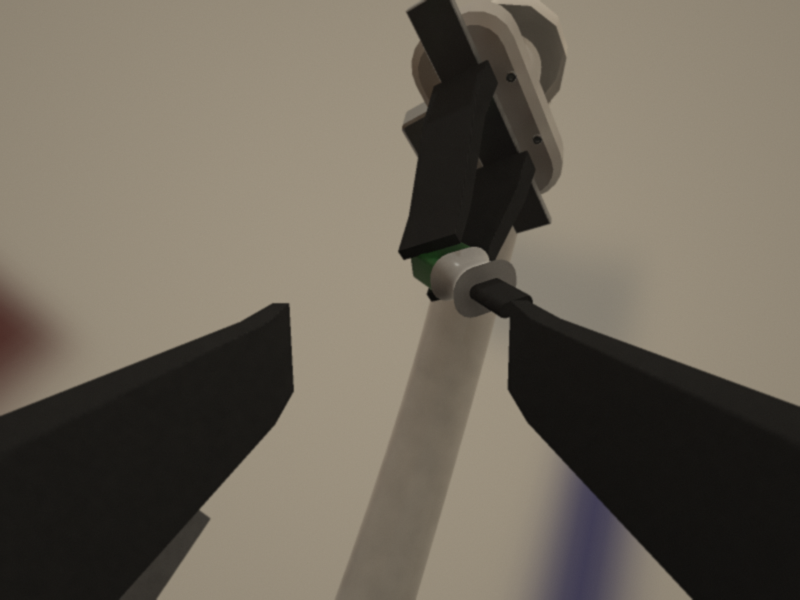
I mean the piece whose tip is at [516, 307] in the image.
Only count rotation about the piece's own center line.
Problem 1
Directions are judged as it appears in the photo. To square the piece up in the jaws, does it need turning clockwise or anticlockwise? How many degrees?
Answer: 24.5° anticlockwise
